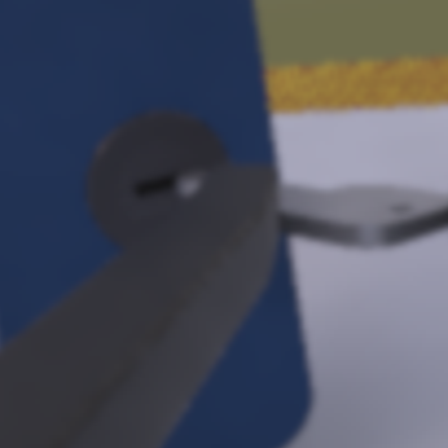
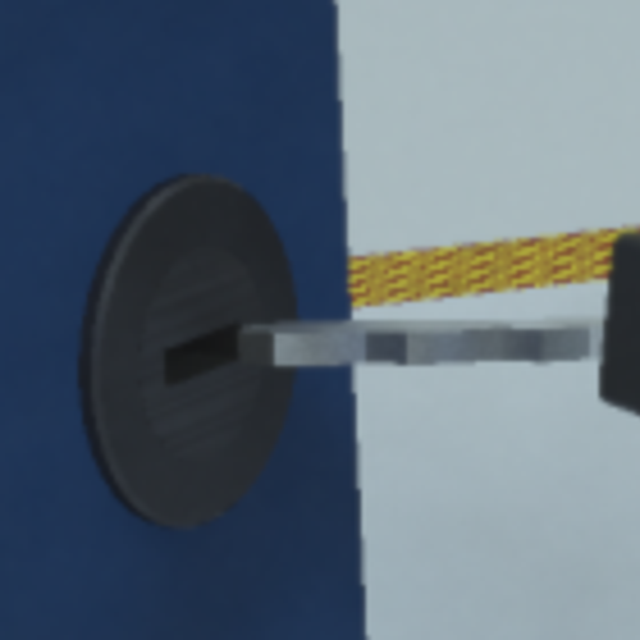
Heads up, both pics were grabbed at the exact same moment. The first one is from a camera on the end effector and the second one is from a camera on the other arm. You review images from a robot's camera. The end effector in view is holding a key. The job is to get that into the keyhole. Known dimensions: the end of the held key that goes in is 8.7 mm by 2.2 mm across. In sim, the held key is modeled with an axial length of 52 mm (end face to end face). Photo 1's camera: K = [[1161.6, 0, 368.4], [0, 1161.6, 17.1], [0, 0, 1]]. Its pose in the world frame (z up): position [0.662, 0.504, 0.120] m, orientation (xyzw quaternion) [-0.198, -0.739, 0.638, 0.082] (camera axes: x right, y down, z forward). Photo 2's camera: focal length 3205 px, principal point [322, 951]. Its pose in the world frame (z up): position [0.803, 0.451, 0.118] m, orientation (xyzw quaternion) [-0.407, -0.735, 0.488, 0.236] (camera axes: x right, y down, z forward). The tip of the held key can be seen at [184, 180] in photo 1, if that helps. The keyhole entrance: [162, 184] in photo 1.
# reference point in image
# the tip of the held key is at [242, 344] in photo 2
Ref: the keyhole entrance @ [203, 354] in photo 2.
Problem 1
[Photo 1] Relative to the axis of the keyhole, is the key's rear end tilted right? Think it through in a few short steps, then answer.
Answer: Tip at [184, 180]
50 mm back along its center line: [416, 222]
If it were straight, that would be at [285, 274]
The difference has a component of 145.6 px right
At about 7.14 px/mm, that's 145.6 / 7.14 = 20.4 mm
Its rear end leans asin(20.4 / 50) = 24° that way, so its tip points left
Answer: Yes

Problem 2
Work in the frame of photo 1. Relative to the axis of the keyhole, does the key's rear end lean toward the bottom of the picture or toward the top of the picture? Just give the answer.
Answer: Up

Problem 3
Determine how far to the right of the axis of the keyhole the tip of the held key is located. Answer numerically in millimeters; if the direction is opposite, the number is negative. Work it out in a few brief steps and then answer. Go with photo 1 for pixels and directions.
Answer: Tip at [184, 180], keyhole at [162, 184]
Gap along the axis ≈ 0.7 mm
Pushed straight in, it lands at [183, 179]
Its miss has a component of 21.6 px right
Scale that way ≈ 6.01 px/mm
Offset = 21.6 / 6.01 = 3.6 mm
Answer: 3.6

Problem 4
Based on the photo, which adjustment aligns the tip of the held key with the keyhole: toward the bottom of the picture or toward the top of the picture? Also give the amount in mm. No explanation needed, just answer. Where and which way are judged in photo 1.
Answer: Down, 0.4 mm

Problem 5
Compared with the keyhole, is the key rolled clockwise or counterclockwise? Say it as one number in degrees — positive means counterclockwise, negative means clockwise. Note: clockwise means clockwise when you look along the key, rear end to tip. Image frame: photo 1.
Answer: -8

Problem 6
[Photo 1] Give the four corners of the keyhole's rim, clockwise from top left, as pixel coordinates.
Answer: [133, 183], [187, 169], [190, 185], [135, 198]

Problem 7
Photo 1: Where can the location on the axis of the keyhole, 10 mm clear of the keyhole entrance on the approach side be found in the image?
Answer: [177, 199]

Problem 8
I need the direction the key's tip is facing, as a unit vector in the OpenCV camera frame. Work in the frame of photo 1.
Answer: [-0.74, -0.02, 0.68]

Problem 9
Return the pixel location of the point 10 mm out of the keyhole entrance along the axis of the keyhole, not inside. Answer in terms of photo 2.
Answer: [323, 368]

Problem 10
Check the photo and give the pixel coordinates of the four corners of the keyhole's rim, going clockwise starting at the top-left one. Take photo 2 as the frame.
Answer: [162, 350], [240, 320], [242, 357], [165, 388]

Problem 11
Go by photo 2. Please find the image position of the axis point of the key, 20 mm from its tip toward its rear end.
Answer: [526, 341]

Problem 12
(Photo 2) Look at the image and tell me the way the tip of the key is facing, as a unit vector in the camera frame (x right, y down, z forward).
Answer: [-0.98, -0.02, 0.17]

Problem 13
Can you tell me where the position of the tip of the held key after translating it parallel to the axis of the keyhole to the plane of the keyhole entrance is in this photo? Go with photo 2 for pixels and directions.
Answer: [233, 343]

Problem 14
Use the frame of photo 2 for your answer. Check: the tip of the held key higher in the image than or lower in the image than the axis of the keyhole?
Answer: Higher

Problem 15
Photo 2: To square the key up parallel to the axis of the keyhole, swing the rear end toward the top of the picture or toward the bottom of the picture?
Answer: Down

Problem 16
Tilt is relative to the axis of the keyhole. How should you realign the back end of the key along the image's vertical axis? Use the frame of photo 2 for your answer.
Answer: Tilt it down
